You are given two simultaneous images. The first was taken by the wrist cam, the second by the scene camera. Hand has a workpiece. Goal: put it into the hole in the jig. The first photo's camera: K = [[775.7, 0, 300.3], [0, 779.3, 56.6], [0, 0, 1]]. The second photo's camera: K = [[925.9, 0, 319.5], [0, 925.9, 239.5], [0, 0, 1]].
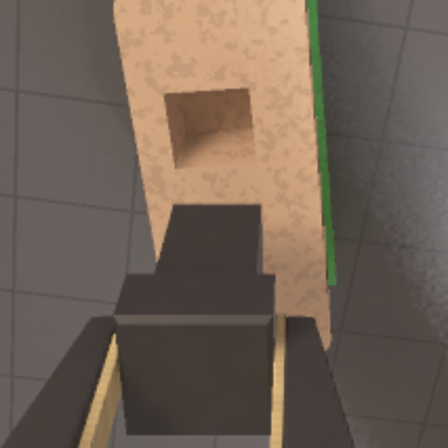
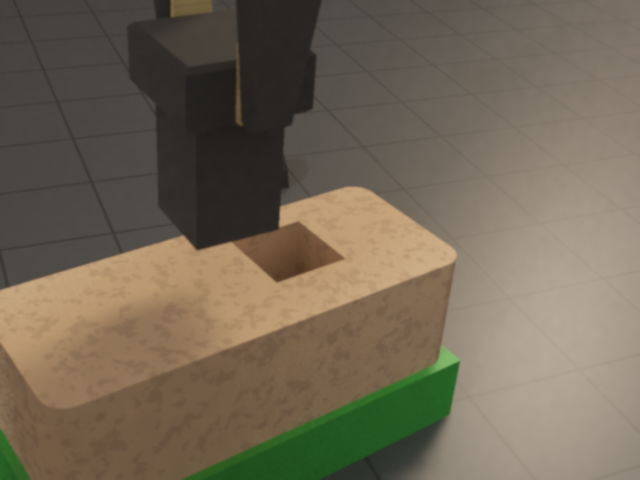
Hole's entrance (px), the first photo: (211, 129)
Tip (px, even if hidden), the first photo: (219, 239)
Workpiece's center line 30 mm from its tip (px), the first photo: (202, 344)
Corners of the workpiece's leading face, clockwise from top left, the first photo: (176, 204), (259, 204), (260, 273), (181, 273)
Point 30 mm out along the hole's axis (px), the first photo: (193, 207)
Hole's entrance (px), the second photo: (288, 250)
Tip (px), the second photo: (218, 220)
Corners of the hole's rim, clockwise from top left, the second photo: (231, 242), (298, 221), (346, 258), (276, 283)
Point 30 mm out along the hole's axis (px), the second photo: (295, 125)
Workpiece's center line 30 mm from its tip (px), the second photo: (219, 78)
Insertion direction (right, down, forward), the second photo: [-0.07, 0.84, 0.53]
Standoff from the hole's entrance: 13.7 mm
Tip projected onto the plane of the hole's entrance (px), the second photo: (217, 276)
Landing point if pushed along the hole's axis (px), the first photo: (225, 203)
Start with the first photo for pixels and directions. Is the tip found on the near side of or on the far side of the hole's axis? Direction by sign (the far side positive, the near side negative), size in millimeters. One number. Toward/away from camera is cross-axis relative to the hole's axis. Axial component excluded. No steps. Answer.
17.4
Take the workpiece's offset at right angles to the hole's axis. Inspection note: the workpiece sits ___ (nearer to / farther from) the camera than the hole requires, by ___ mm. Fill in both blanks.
Farther from, 17.4 mm
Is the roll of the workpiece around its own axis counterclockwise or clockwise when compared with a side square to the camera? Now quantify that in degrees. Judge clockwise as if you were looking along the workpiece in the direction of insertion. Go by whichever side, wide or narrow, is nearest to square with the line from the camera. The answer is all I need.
Counterclockwise, 10°
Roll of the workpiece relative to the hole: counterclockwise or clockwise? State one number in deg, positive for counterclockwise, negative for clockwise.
-4
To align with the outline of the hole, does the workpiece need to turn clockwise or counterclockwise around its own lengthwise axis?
Counterclockwise
